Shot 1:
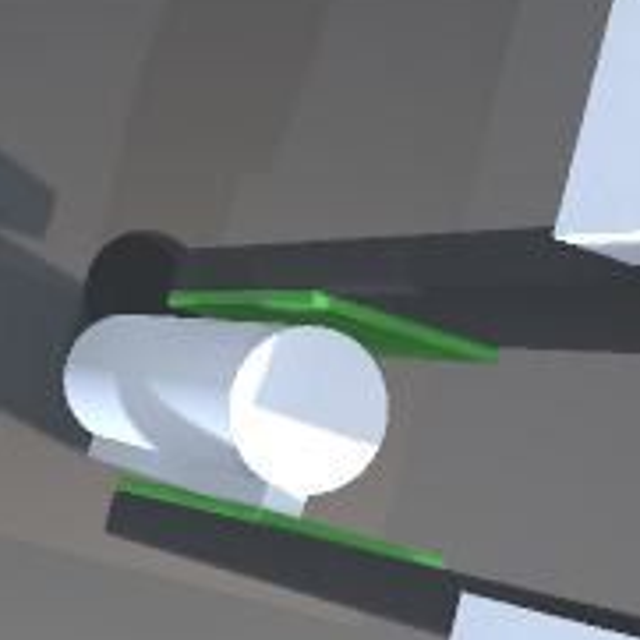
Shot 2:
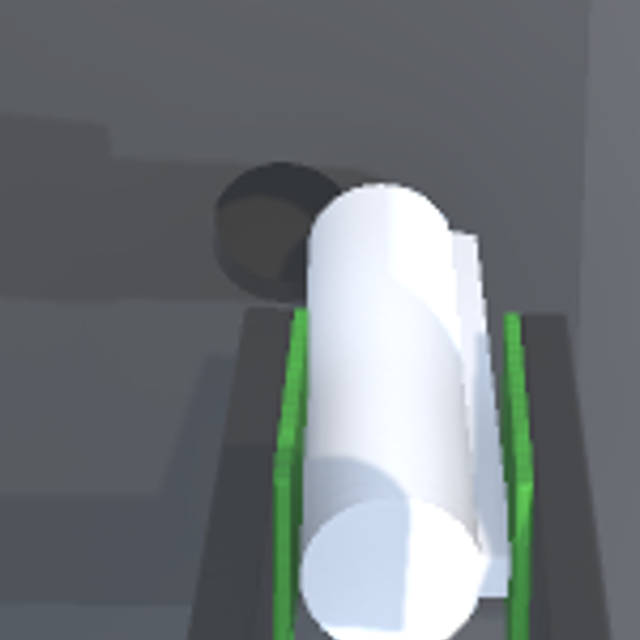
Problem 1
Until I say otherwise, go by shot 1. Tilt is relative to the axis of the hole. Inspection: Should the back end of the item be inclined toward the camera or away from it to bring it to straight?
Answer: The back end should be inclined 7° away from the camera.

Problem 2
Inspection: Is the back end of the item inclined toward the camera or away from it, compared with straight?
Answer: The back end is inclined 7° toward the camera.

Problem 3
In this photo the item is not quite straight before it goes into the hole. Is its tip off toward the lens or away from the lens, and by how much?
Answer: Away from the lens, 7°

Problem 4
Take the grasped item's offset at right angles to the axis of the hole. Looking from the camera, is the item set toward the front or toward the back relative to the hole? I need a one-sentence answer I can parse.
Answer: It is set toward the front.

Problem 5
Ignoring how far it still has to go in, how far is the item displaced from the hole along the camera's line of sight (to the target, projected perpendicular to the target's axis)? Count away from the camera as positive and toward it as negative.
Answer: -2.1 mm

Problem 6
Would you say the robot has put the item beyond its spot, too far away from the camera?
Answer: No

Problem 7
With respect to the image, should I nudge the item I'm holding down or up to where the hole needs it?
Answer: up

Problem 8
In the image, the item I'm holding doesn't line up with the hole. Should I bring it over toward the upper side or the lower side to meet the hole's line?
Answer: upper
